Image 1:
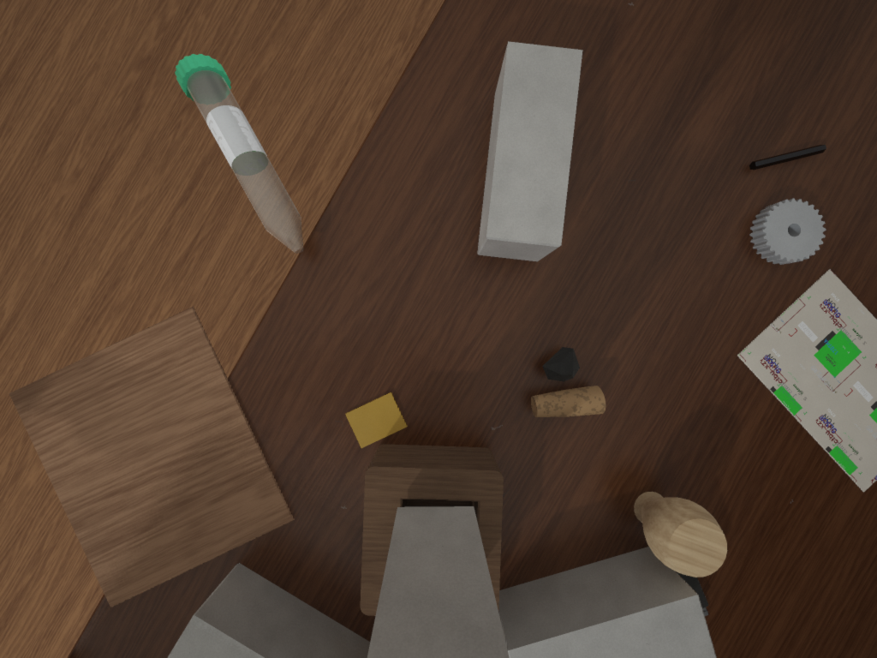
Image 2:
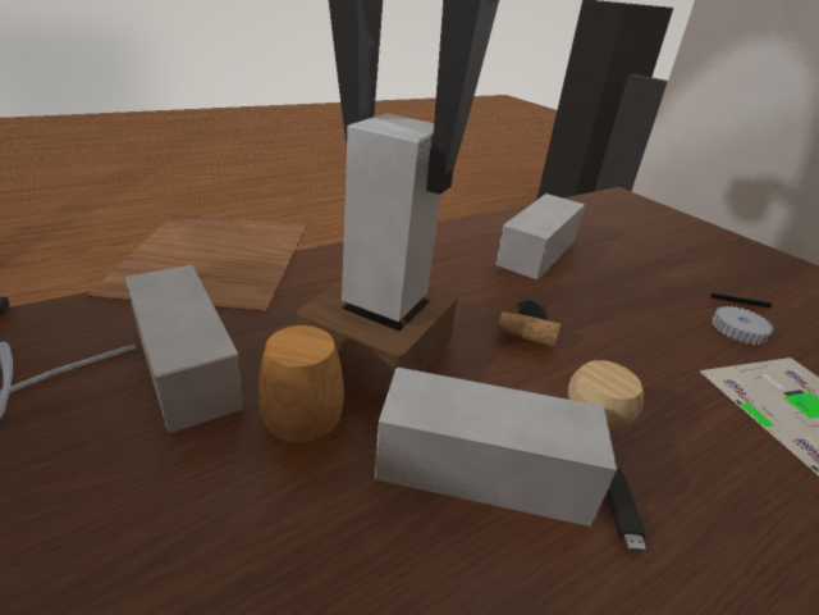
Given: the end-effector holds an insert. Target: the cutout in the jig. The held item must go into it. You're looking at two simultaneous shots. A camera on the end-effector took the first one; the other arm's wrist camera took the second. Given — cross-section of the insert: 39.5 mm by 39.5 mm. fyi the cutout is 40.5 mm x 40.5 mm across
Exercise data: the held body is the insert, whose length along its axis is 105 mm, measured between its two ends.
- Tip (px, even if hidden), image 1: [435, 543]
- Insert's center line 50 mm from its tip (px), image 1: [436, 628]
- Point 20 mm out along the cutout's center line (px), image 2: [389, 276]
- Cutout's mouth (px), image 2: [387, 304]
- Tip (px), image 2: [385, 297]
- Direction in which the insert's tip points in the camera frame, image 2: [-0.09, 0.84, 0.53]
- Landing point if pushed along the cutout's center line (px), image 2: [385, 303]
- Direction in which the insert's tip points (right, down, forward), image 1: [-0.02, 0.01, 1.00]
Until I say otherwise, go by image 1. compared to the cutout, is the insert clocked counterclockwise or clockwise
counterclockwise
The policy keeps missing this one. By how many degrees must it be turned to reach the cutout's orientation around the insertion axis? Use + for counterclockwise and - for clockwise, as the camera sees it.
-2.1°
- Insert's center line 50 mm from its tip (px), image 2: [392, 223]
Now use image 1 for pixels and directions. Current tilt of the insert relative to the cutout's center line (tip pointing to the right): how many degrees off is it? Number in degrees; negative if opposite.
-0.7
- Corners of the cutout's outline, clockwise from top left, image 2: [342, 307], [377, 281], [430, 300], [399, 330]
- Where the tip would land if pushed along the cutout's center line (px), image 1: [435, 539]
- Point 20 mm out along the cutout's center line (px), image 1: [439, 565]
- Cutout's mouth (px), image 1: [438, 539]
